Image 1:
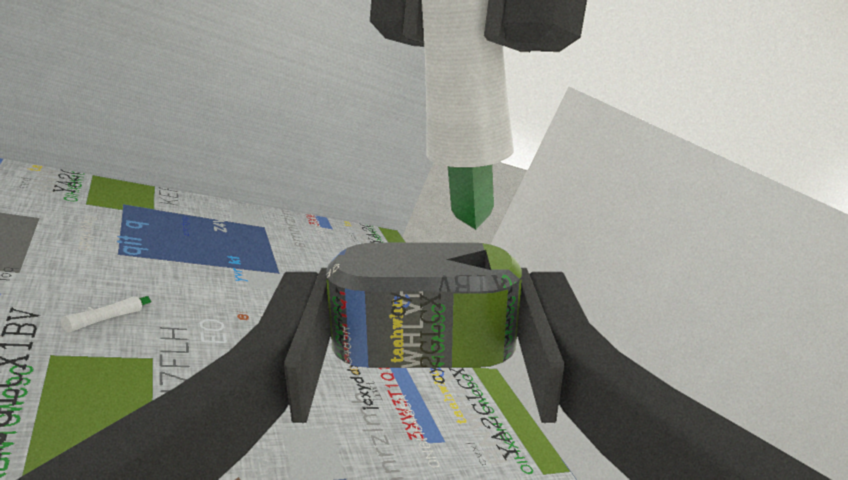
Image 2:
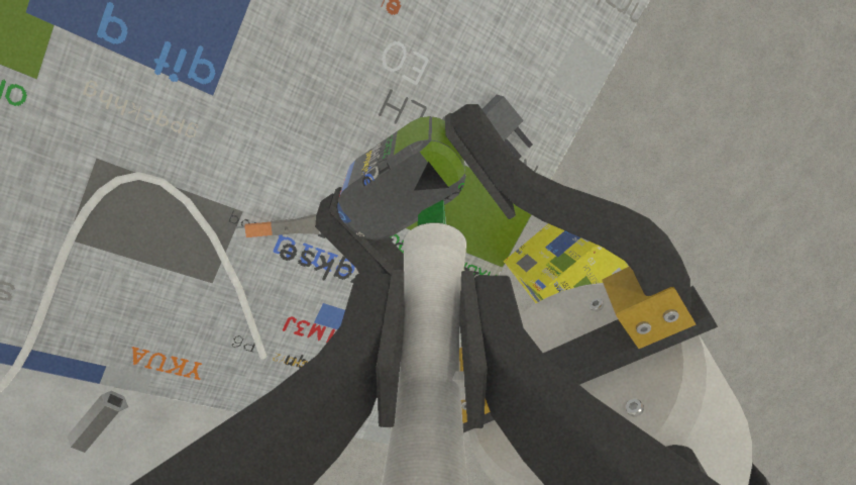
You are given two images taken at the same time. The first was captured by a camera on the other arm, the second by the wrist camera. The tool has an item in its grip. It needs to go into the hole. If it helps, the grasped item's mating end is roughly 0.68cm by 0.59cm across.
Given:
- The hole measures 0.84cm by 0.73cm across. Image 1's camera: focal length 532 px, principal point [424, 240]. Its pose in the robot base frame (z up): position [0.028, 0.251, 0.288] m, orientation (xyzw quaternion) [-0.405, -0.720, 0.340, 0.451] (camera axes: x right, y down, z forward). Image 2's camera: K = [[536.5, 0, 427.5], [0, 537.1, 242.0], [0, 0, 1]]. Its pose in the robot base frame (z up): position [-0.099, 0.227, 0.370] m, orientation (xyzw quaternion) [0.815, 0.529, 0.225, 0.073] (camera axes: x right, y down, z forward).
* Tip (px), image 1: [474, 220]
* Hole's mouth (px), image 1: [474, 259]
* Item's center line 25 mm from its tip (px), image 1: [463, 54]
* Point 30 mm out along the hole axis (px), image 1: [481, 72]
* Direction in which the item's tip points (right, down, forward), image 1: [0.10, 0.87, 0.48]
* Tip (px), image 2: [436, 209]
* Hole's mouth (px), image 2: [430, 180]
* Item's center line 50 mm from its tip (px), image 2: [427, 419]
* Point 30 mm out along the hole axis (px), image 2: [428, 257]
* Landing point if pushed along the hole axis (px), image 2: [436, 191]
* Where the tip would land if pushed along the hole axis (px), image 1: [472, 268]
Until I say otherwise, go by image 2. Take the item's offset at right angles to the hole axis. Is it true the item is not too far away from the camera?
No
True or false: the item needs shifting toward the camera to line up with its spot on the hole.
True
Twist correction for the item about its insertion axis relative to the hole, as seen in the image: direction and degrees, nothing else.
counterclockwise 30°
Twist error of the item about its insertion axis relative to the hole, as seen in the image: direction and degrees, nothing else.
clockwise 30°
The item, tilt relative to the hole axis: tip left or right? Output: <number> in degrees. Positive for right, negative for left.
1
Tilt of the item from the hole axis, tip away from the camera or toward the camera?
Toward
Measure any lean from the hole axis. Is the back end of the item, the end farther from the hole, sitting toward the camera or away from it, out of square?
Away from it
